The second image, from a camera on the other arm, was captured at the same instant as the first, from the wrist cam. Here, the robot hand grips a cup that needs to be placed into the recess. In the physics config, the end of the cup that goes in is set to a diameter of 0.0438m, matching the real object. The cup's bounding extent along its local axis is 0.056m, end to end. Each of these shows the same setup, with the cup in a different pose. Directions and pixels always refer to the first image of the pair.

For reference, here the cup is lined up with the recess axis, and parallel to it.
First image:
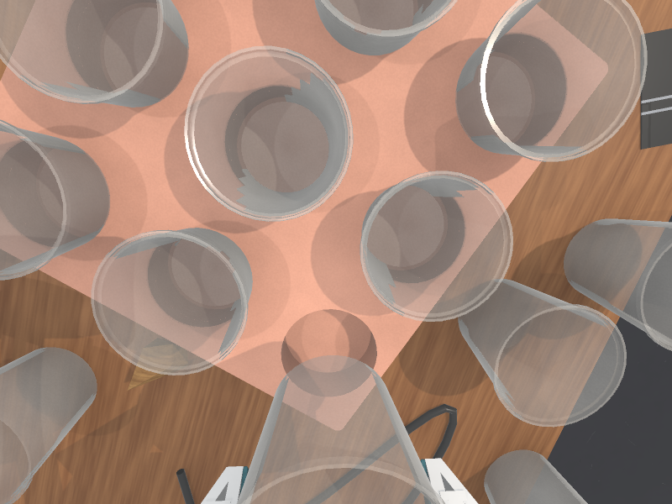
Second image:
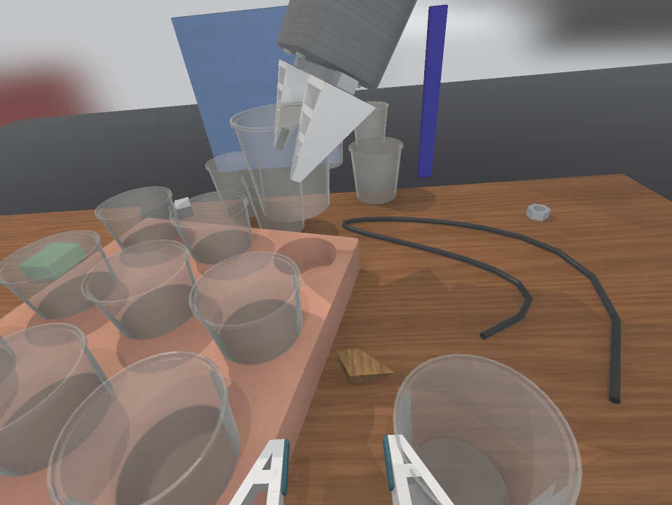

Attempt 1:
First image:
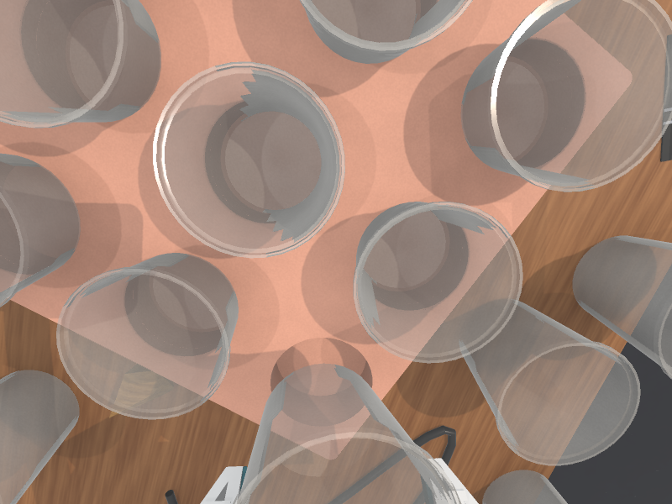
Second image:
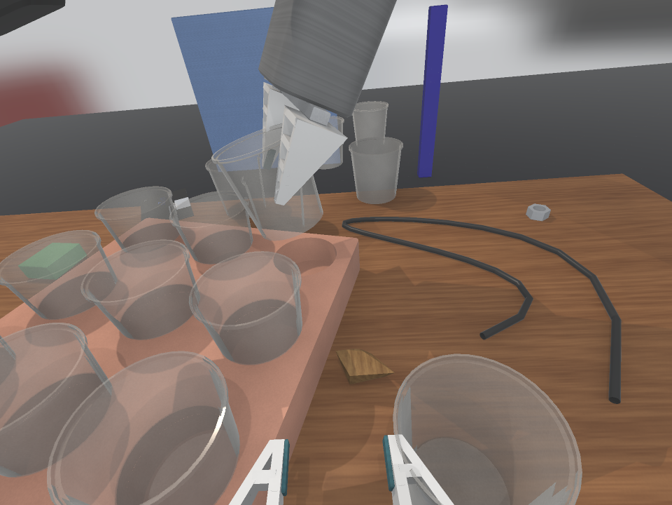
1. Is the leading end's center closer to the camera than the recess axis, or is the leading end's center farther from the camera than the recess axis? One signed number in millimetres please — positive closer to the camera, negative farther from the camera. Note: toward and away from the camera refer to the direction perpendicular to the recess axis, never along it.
+5

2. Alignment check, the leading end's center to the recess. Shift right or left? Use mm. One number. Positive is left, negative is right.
0
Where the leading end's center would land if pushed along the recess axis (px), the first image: (321, 374)

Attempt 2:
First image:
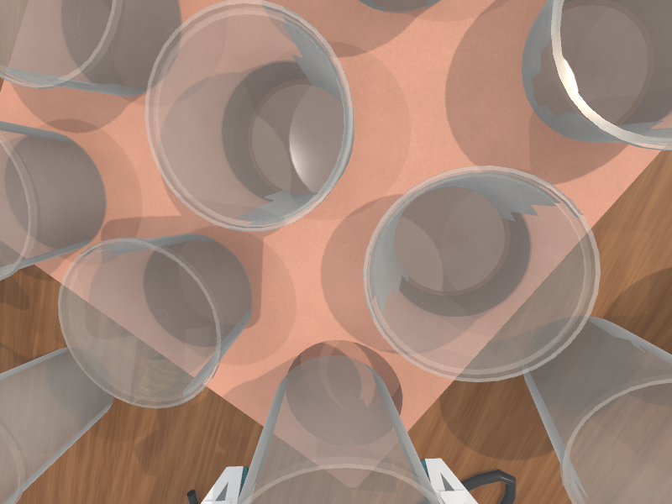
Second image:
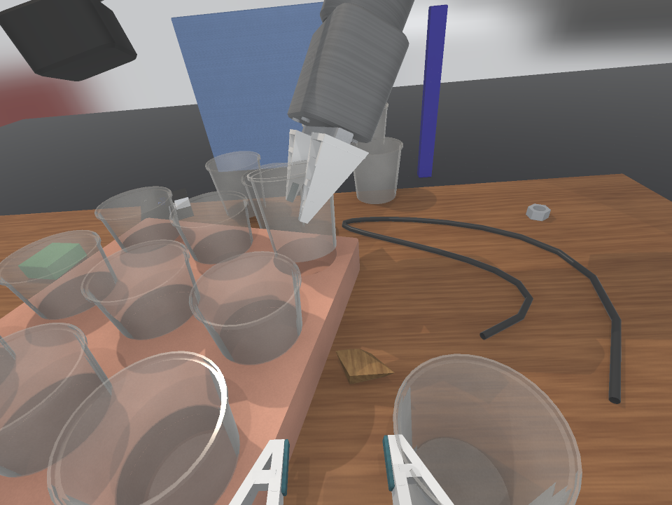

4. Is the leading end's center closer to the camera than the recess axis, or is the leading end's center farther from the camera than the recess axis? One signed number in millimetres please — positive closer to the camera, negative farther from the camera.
-2

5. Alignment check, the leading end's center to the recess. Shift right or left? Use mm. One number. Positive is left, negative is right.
-2
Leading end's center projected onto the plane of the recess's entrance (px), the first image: (335, 396)

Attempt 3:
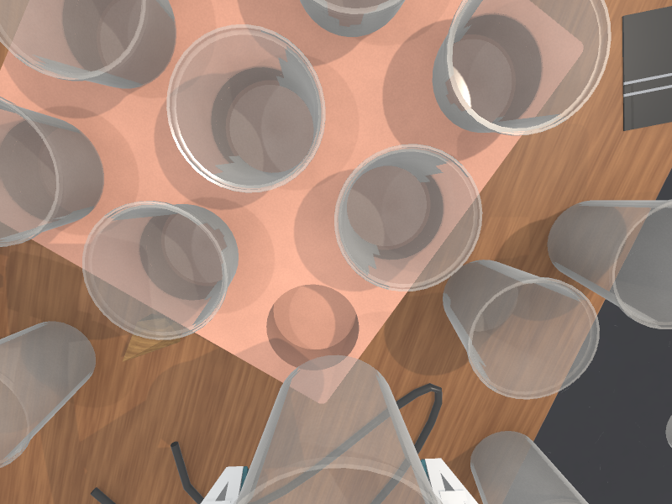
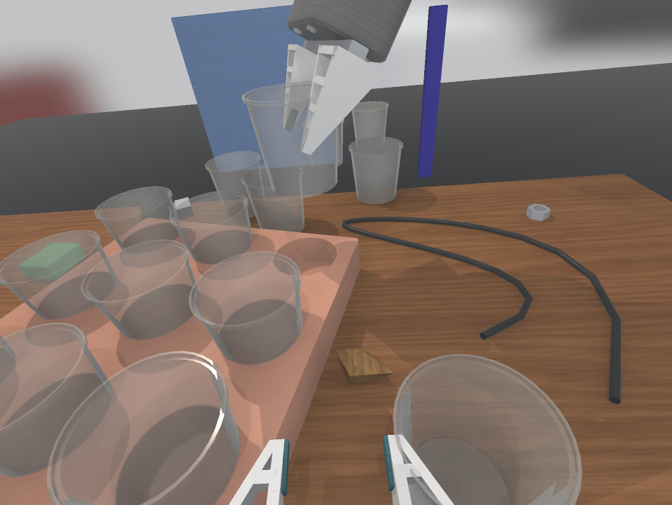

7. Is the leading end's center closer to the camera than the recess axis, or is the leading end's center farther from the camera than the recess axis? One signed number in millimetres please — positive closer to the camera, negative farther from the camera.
-9

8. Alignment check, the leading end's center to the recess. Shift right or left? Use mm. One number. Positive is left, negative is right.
+11
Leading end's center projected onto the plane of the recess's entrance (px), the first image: (334, 345)
